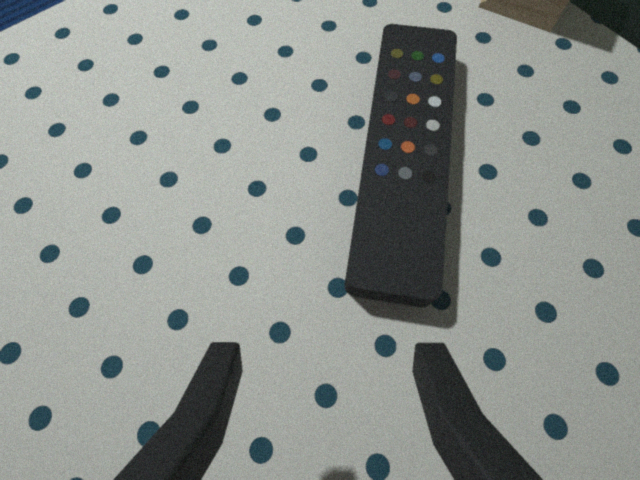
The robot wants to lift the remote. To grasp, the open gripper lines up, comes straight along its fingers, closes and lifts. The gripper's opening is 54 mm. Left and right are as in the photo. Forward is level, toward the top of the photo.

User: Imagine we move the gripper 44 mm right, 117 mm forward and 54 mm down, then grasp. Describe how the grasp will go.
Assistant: It's held firmly, and lifts cleanly.
